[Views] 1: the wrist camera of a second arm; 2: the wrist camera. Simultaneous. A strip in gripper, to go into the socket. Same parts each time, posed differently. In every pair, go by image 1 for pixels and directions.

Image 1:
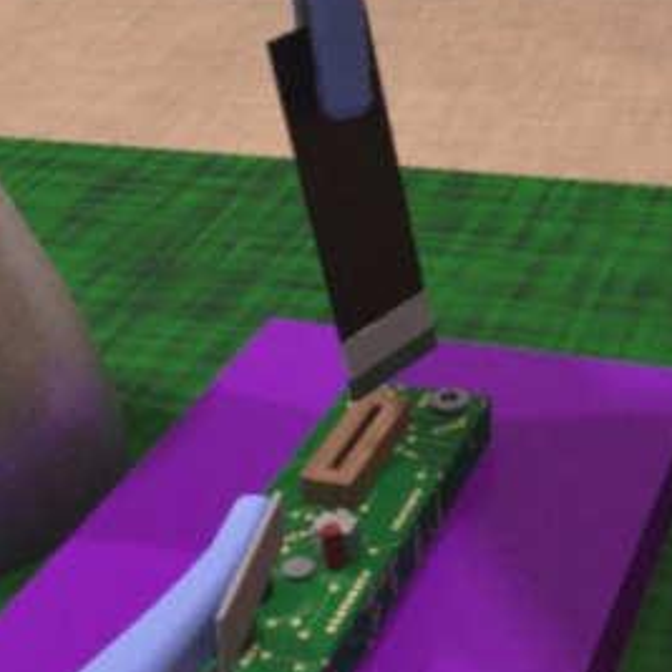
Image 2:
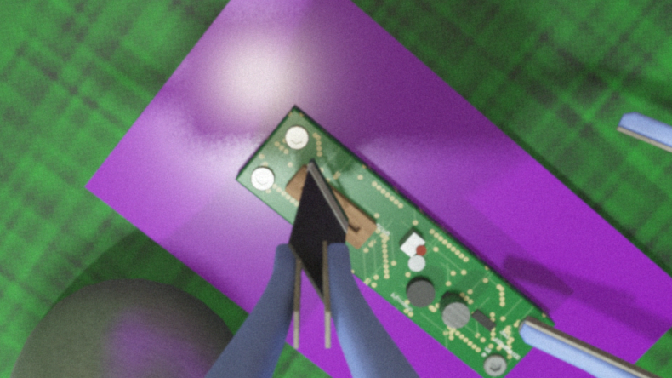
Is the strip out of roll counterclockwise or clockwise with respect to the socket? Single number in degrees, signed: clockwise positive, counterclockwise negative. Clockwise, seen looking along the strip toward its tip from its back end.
21.1
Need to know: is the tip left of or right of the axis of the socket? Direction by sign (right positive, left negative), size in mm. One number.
7.1
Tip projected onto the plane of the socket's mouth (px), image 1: (400, 422)

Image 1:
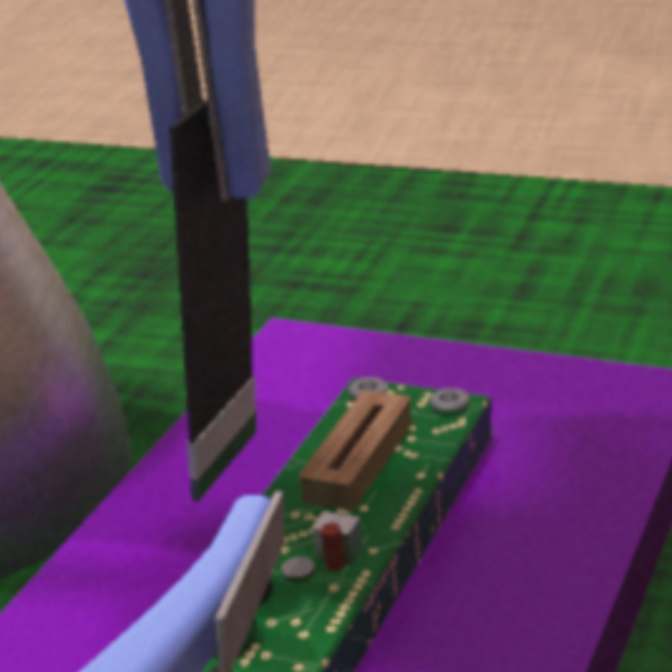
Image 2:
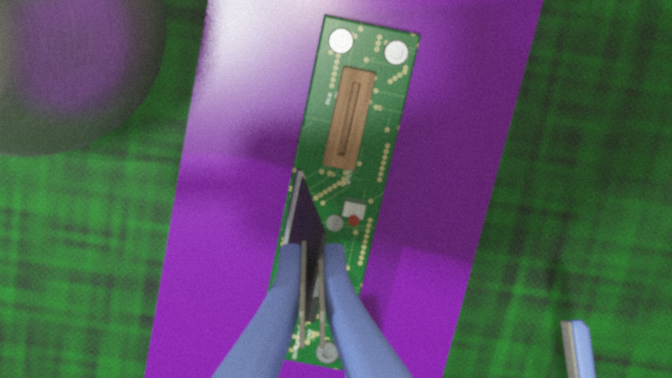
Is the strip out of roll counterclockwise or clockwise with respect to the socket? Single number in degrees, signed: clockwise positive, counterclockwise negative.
0.0
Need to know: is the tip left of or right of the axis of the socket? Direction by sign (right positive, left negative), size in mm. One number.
-20.1
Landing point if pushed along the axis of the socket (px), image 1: (231, 506)

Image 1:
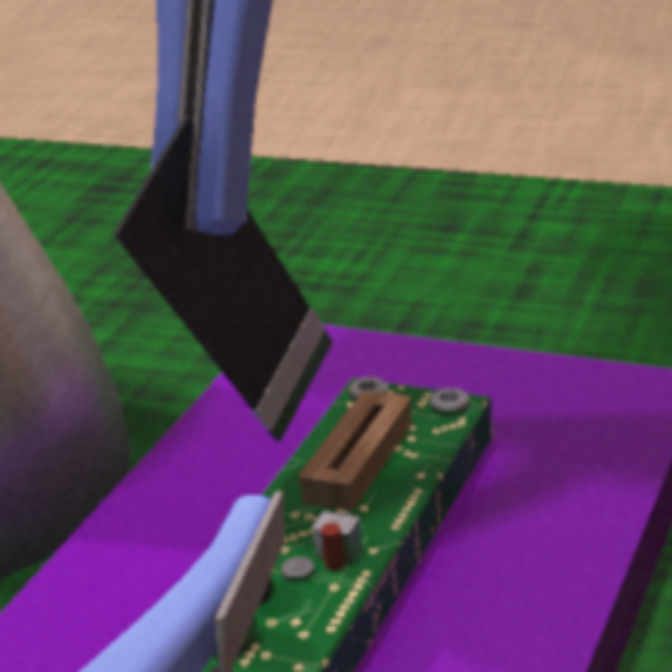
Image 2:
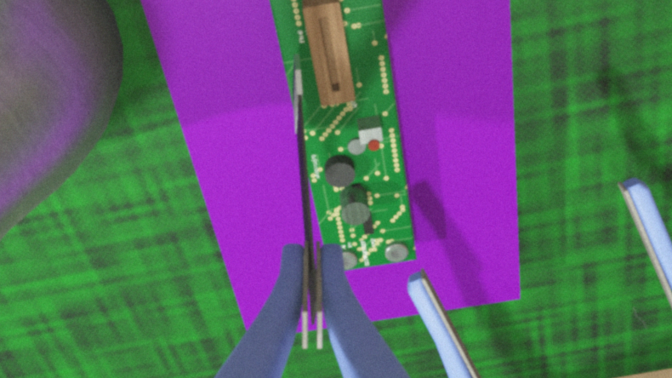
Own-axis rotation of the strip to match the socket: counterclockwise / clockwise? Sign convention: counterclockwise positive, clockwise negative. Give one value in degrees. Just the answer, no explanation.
10.4
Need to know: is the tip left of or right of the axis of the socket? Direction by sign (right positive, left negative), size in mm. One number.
-7.3
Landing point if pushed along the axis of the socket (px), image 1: (309, 427)

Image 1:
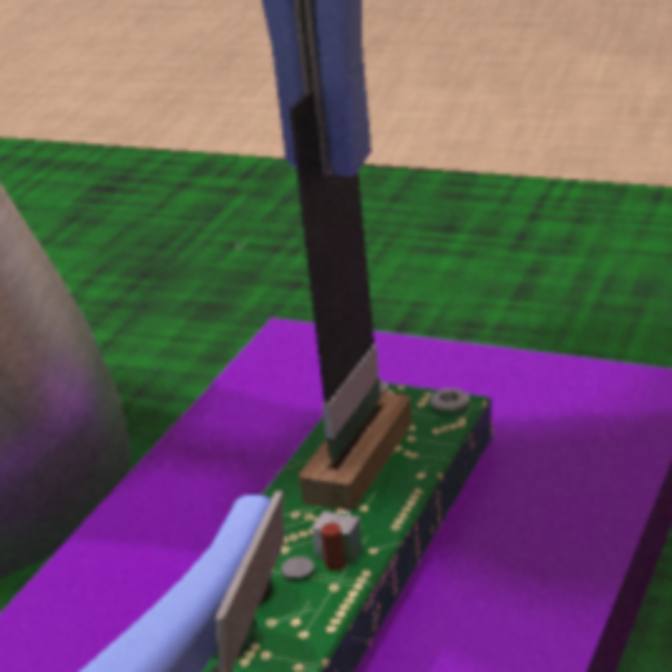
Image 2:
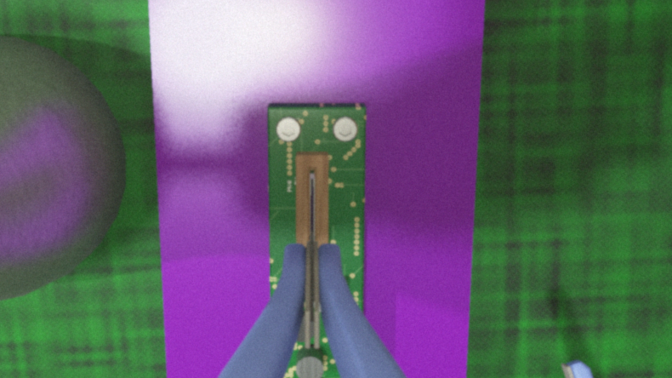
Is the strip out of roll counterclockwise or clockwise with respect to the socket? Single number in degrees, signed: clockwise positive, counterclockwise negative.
0.0
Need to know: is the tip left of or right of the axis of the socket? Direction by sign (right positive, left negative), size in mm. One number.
0.0
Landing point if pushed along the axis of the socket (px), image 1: (356, 435)

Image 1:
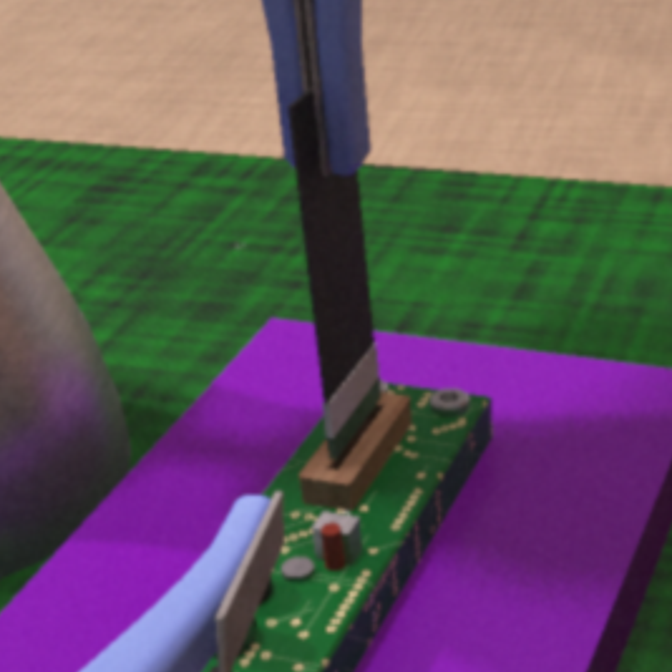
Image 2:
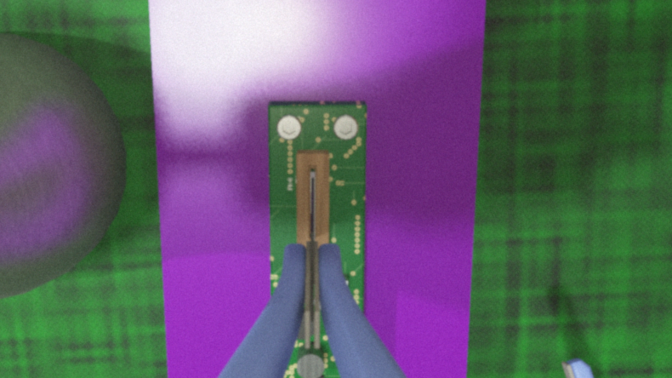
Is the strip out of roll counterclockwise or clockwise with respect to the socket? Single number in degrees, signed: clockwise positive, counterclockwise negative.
0.0
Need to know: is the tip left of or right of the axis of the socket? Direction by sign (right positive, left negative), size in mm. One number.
0.0
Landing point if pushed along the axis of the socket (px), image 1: (356, 435)

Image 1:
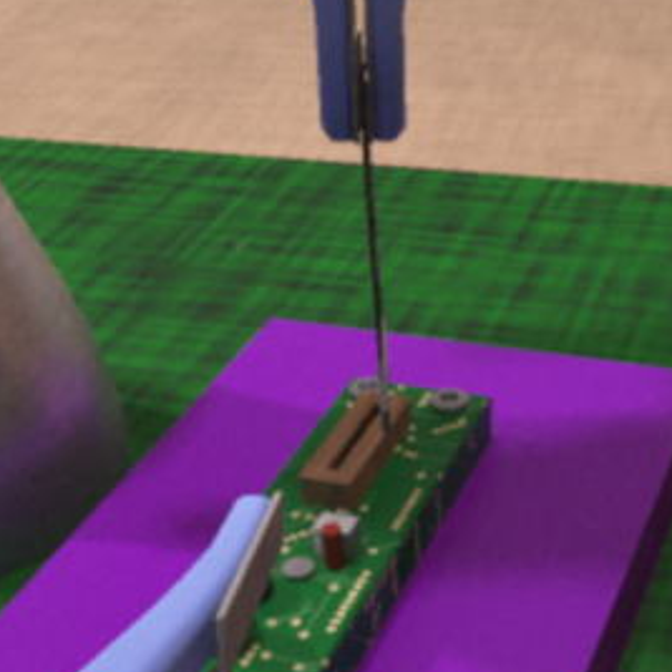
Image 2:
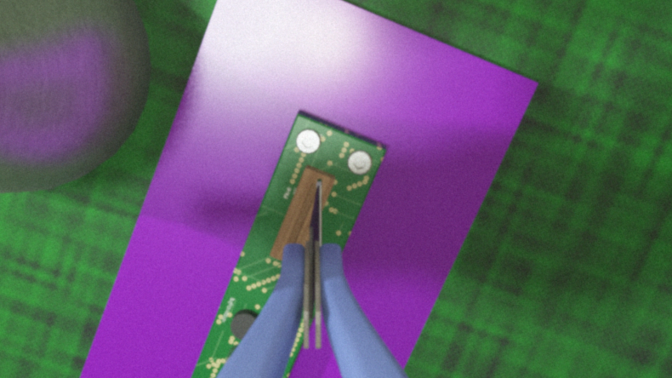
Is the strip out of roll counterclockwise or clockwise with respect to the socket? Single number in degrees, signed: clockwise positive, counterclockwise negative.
-22.1
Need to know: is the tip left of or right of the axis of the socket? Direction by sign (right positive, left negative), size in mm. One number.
5.0
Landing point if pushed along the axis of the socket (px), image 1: (387, 425)
